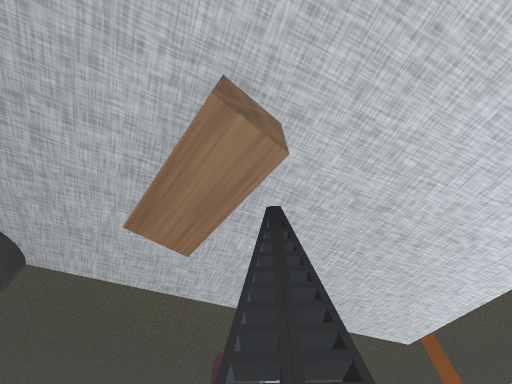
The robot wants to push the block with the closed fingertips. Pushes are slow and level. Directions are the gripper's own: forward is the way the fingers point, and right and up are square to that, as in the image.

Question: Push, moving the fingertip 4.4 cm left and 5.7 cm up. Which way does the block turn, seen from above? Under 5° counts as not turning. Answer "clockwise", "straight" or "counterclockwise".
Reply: counterclockwise

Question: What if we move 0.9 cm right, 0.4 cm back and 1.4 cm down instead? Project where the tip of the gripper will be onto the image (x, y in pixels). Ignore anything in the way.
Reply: [286, 231]

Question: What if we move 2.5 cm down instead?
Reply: [272, 238]
